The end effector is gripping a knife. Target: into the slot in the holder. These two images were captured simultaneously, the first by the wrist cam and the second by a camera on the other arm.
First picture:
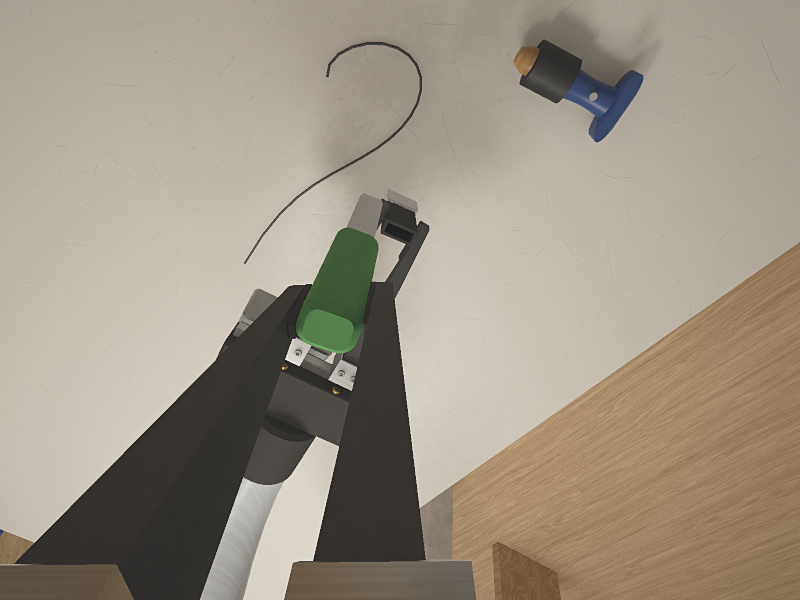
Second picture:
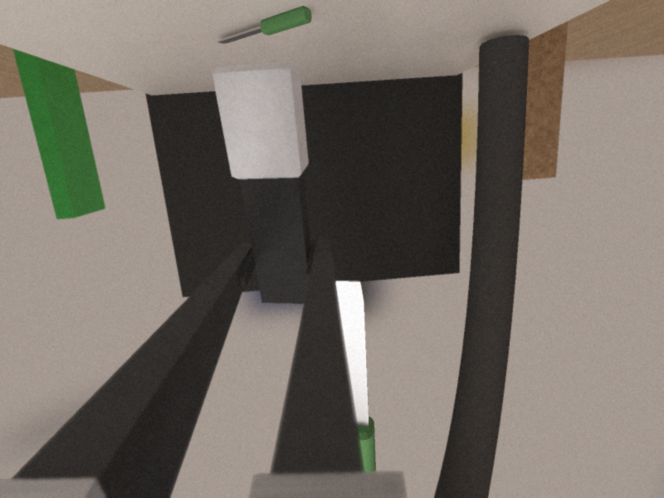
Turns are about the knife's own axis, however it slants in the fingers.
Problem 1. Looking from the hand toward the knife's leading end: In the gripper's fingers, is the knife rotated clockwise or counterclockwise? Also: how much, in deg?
25° clockwise

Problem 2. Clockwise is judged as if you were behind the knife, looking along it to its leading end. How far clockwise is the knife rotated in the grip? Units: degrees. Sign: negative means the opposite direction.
25

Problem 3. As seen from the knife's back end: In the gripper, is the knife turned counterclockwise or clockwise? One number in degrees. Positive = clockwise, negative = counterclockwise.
25

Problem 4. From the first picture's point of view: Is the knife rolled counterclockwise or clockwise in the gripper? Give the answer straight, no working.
Clockwise
